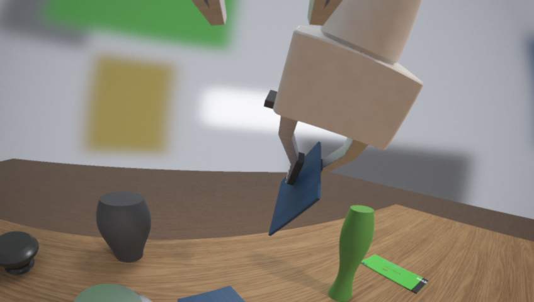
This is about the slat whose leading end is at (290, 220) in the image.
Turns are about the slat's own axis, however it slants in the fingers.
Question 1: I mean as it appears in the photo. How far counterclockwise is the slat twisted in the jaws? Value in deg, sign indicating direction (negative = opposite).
-17

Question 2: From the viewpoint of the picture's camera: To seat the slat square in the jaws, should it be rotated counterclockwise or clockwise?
counterclockwise

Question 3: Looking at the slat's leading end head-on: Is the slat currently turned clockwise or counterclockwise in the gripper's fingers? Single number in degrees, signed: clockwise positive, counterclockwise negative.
17

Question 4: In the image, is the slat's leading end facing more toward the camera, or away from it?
toward
